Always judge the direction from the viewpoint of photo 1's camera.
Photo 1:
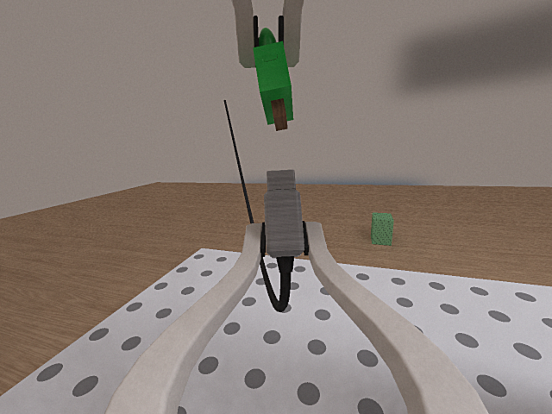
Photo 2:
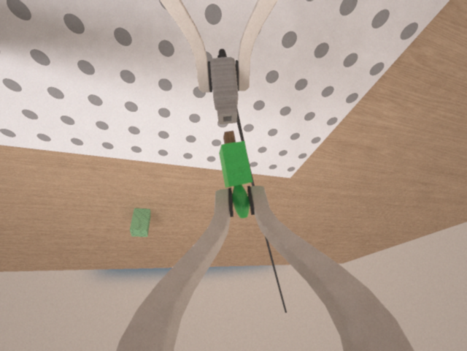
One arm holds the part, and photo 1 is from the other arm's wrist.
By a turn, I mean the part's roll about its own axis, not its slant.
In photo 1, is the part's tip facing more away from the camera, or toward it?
toward
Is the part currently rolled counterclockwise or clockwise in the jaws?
counterclockwise
